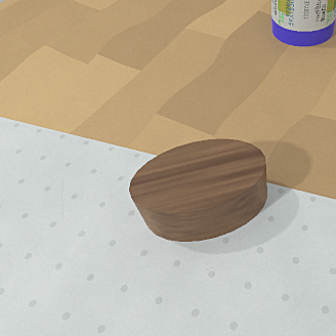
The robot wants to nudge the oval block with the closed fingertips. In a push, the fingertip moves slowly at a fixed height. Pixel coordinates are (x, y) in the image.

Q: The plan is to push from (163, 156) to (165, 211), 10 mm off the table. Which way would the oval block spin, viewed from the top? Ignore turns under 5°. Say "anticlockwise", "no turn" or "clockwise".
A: anticlockwise
